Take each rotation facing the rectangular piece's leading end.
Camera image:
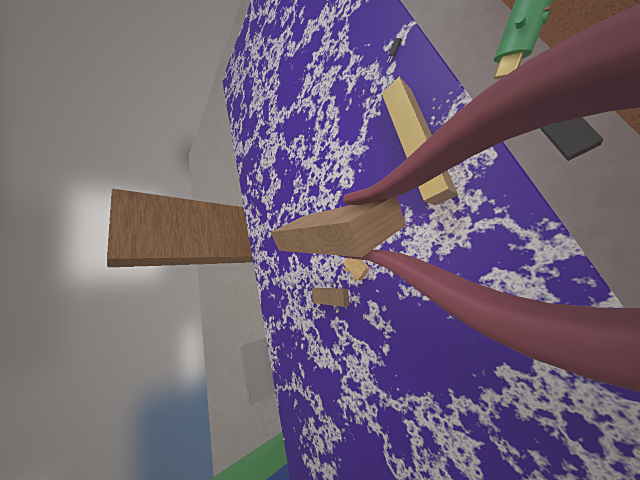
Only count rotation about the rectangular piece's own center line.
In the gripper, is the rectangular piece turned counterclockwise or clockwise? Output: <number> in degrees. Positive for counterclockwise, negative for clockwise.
-26

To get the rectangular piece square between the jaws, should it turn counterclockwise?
Yes
